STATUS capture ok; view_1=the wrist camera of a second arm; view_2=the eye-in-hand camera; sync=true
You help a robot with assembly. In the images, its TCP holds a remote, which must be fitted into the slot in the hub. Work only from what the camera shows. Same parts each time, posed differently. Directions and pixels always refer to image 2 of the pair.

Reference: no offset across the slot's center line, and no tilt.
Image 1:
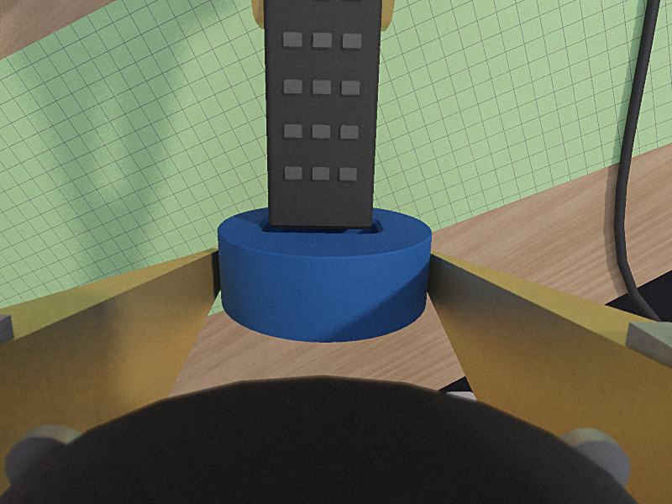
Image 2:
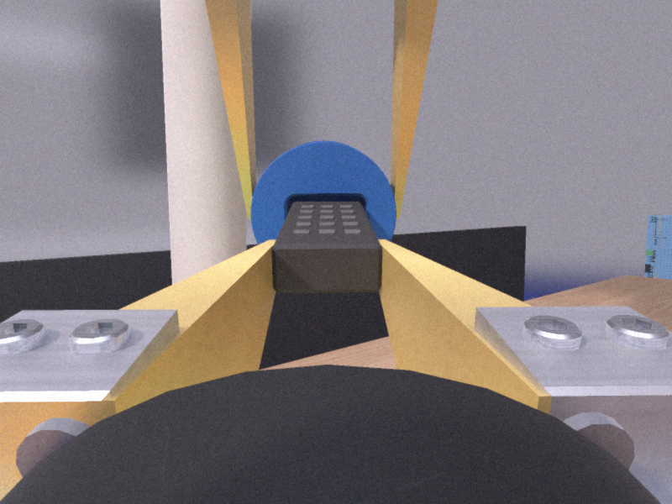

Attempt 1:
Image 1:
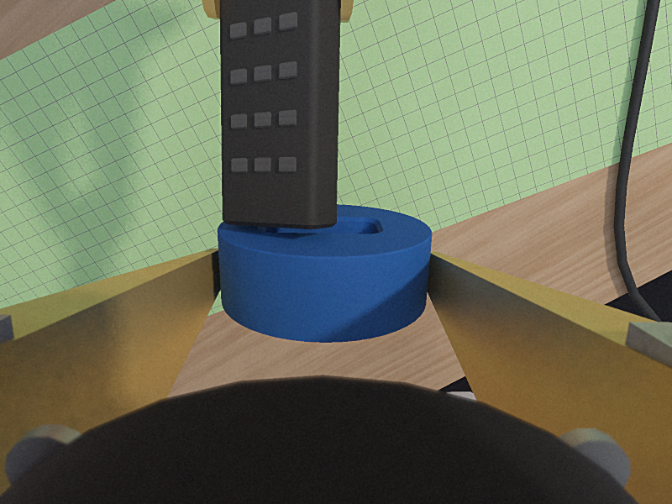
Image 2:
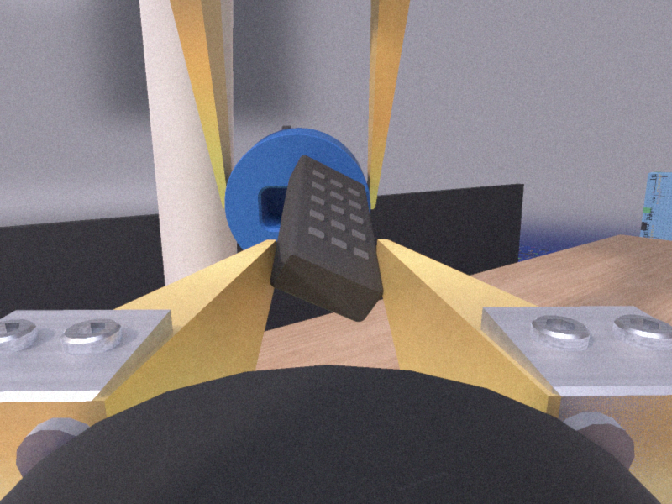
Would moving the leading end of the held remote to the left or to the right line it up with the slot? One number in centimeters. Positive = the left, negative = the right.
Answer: +1.2
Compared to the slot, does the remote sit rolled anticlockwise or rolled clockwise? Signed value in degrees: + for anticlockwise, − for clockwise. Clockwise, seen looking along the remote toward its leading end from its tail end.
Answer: -28
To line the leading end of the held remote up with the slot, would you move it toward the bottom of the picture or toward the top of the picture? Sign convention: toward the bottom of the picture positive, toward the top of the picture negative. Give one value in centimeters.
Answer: +1.3
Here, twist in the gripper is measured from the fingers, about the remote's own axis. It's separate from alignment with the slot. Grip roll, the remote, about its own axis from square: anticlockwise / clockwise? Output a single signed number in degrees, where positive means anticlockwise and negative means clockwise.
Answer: -28
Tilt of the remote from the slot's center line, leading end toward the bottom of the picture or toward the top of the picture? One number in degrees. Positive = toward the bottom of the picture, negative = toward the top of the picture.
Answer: -10

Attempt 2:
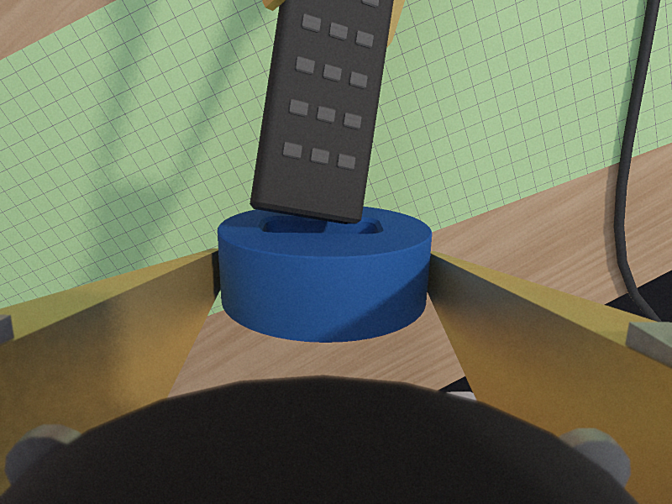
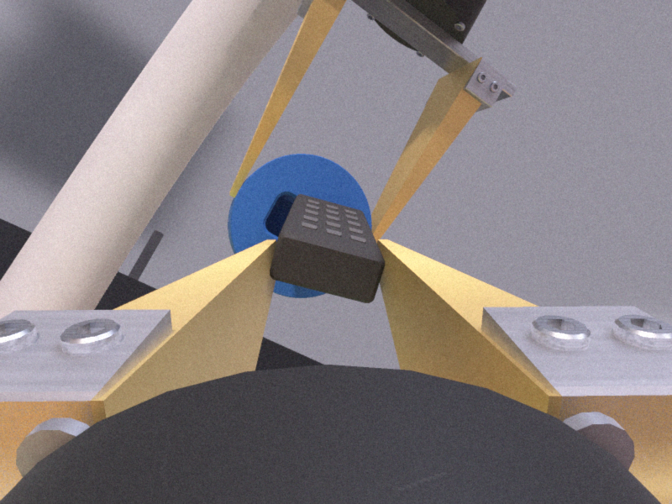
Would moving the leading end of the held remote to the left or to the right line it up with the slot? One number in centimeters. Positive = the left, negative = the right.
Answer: +0.8
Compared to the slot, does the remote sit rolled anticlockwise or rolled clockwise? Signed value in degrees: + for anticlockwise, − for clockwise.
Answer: +15
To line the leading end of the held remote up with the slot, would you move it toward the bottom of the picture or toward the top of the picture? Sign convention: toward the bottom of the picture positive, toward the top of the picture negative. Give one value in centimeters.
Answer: +0.5
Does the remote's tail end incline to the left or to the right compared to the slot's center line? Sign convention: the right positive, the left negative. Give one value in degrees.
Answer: -15
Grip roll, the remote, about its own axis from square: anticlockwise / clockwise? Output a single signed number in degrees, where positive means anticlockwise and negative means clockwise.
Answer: -16
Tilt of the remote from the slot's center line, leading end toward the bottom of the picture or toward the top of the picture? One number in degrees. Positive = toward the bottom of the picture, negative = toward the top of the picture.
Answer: -11

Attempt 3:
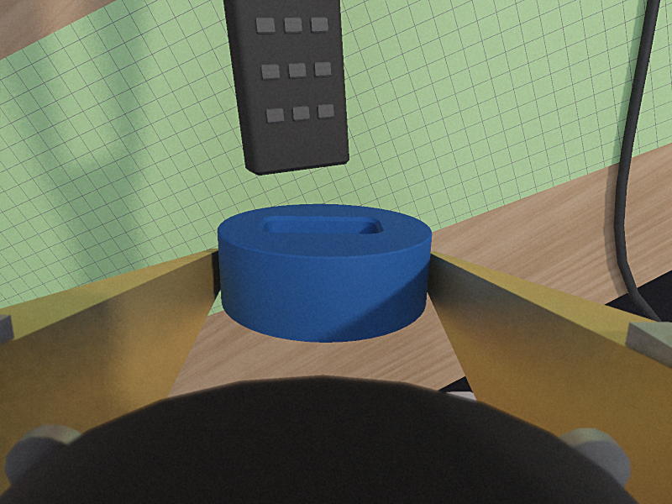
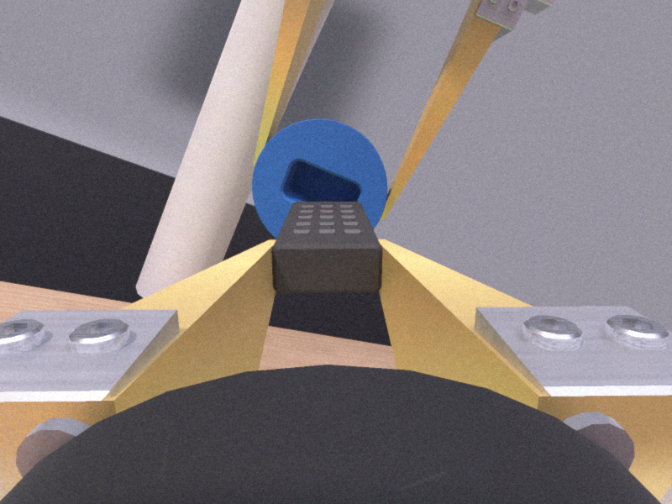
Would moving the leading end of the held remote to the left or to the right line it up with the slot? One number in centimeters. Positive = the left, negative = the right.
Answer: +0.4
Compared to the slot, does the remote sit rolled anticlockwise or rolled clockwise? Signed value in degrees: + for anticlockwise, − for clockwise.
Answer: +22
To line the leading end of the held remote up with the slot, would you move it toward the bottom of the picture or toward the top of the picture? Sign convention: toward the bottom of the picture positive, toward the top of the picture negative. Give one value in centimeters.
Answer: -1.0
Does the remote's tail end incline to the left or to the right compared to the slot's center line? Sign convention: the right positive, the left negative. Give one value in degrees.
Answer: +5
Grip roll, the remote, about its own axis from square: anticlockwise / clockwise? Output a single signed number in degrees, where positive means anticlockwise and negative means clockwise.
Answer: 0
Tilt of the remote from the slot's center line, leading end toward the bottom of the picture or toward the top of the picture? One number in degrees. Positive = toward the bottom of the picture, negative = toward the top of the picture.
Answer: -1

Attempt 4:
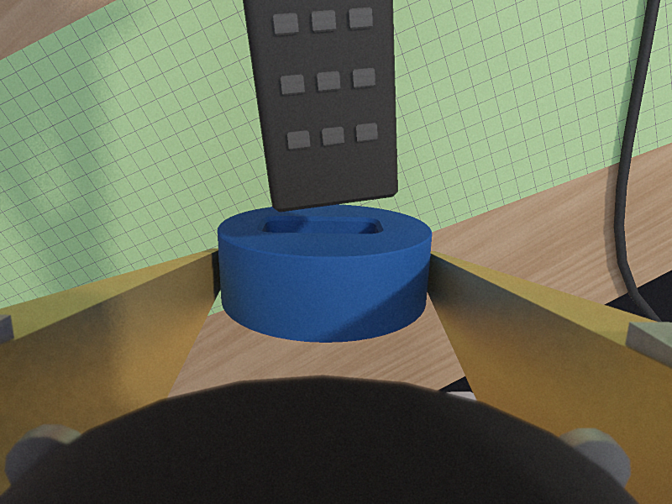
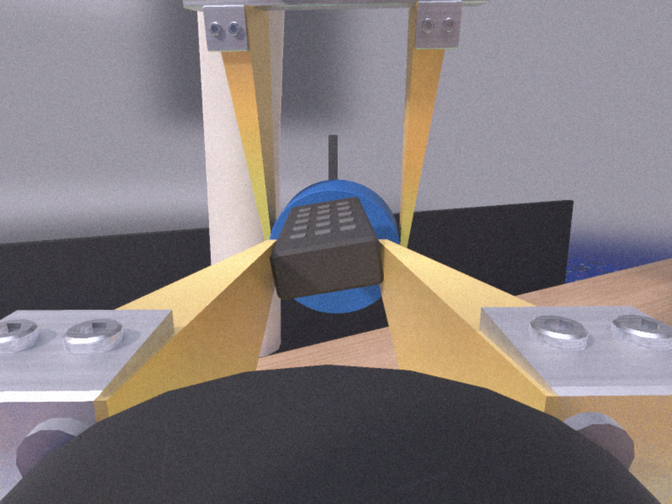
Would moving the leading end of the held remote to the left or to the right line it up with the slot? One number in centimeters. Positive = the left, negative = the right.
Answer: -0.9
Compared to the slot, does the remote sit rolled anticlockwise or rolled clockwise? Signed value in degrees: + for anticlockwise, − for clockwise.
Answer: +9
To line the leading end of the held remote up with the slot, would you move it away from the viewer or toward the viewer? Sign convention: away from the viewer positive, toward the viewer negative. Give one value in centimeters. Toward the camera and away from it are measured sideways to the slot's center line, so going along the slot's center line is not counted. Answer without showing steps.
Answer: +2.2
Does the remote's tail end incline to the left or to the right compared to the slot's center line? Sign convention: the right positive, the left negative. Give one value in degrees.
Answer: +4
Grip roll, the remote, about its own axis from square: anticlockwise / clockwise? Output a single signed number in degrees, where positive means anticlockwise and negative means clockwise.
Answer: +9
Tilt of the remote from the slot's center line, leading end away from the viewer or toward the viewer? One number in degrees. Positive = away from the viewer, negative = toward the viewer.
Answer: +7

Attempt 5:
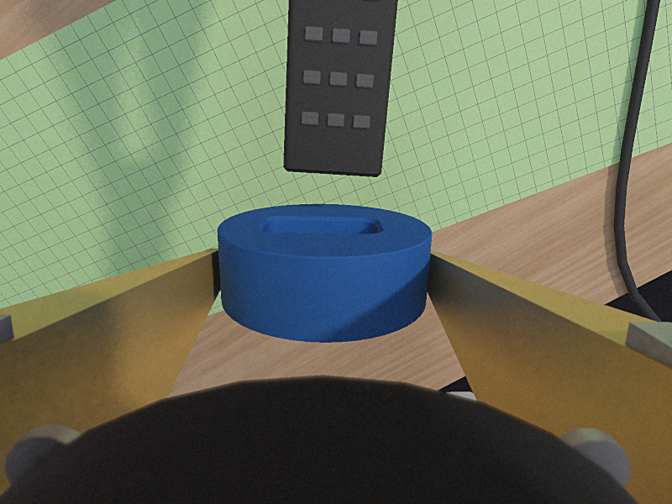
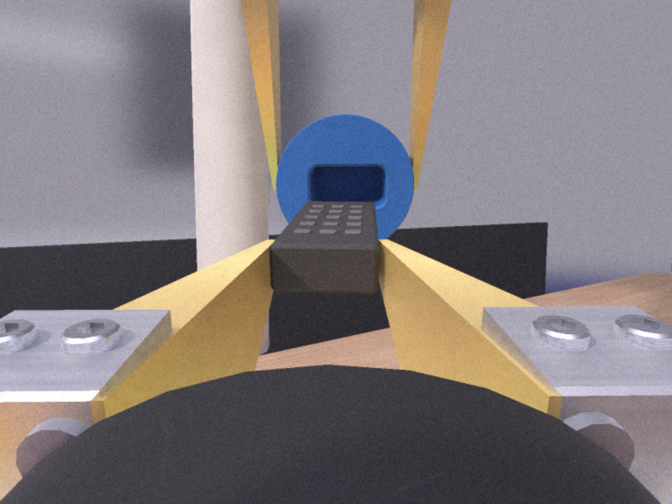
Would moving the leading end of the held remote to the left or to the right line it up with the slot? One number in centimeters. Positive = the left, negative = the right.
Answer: -0.4
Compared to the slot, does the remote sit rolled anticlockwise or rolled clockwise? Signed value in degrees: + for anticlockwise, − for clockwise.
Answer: 0
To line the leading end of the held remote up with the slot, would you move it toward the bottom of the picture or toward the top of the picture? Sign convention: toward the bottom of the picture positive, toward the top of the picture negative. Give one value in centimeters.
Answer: -1.2
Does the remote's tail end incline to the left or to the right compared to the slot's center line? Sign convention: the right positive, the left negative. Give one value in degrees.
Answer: -3
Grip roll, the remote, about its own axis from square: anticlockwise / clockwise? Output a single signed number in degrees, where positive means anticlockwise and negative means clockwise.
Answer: 0
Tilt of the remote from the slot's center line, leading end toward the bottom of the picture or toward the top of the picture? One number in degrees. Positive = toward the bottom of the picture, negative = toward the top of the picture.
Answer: 0
